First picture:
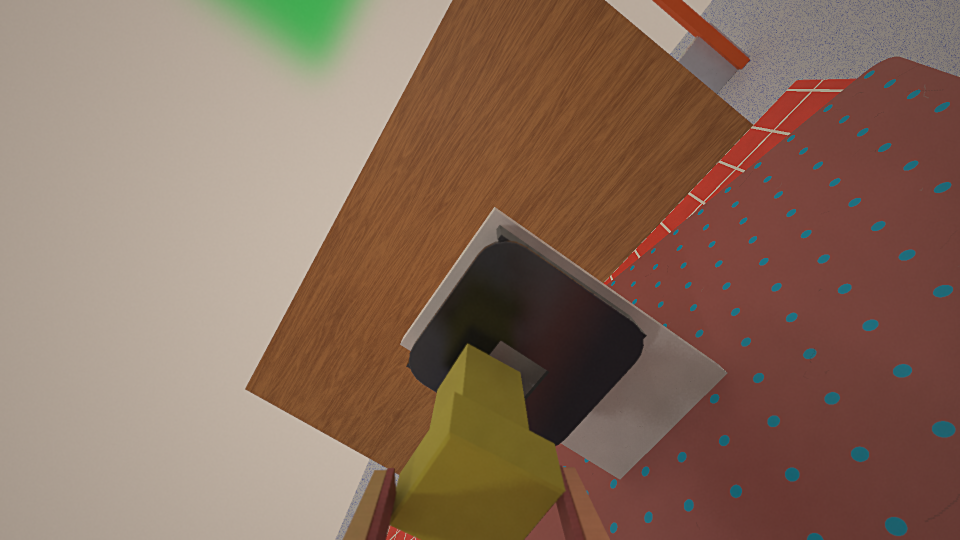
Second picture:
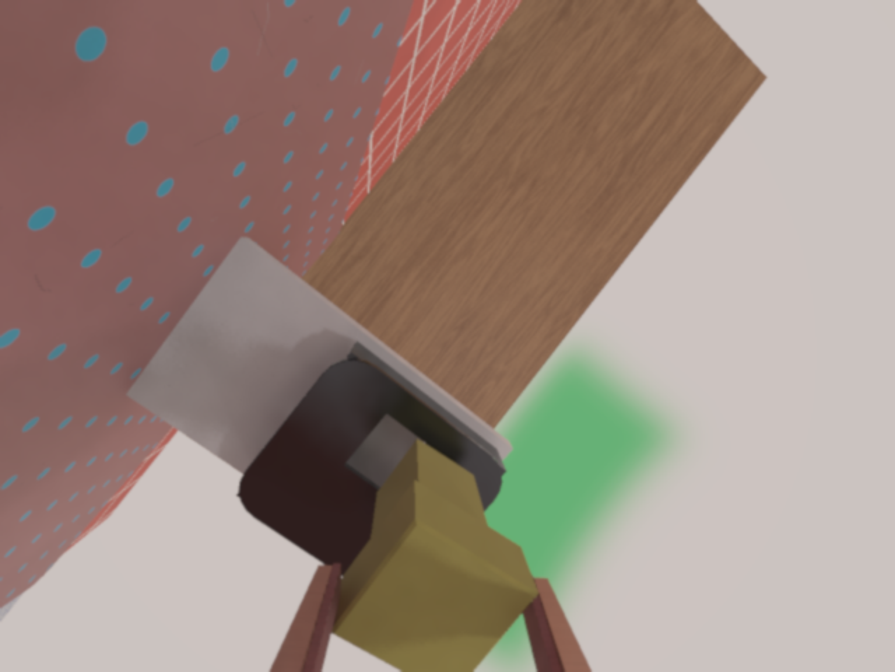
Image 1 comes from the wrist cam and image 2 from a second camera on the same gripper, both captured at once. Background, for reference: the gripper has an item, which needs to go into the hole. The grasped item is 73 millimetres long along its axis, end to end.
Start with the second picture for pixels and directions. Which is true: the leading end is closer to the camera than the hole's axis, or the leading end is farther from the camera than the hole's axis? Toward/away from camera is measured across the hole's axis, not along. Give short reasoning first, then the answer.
The second picture: leading end at [425, 483], hole at [392, 459]
The first picture: leading end at [478, 381], hole at [507, 378]
Let g be the gap along the axis, d the offset away from the second picture's camera, and s the offset to the right in the second picture
s ≈ 14.0 mm
In the second picture it looks 8.7 mm out along the axis: 0.42 g + 0.91 d - 0.07 s = 8.7
In the first picture it looks 0.3 mm out along the axis: 0.52 g - 0.85 d - 0.03 s = 0.3
Solving: g = 10.7 mm, d = 5.7 mm
=> Farther

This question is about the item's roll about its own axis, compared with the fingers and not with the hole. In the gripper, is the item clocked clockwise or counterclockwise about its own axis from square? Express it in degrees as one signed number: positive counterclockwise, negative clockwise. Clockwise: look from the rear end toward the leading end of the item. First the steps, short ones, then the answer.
Across its leading end, its midline runs from [396, 465] to [453, 501]
Square in the fingers, that would run from [390, 482] to [459, 485]
So it's rolled about 31° clockwise
=> -31

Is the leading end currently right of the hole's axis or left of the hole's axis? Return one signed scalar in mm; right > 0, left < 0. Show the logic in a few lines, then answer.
Leading end at [425, 483], hole at [392, 459]
Gap along the axis ≈ 10.8 mm
Pushed straight in, it lands at [424, 471]
Its miss has a component of 32.3 px right
Scale that way ≈ 2.31 px/mm
Offset = 32.3 / 2.31 = 14.0 mm
=> 14.0

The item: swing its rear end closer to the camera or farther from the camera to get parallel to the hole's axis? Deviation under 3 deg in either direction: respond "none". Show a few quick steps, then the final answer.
If it were straight, the item would be seen about 27° from end-on
It's seen about 27° from end-on
Its rear end leans 27 - 27 = 0°
=> none

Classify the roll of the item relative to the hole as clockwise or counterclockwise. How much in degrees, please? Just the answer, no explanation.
Counterclockwise, 4 deg

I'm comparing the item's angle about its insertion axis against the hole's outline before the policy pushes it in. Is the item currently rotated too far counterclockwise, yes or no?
Yes.
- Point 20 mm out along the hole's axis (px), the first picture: [509, 401]
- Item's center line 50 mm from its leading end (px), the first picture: [475, 456]
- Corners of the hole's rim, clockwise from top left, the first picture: [500, 340], [549, 372], [514, 413], [466, 384]
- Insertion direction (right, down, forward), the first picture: [0.02, -0.30, 0.95]
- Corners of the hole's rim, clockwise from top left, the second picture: [386, 413], [440, 454], [397, 503], [343, 465]
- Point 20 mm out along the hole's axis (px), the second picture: [390, 481]
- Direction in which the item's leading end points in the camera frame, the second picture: [-0.05, -0.21, 0.98]
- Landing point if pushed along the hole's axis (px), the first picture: [478, 369]
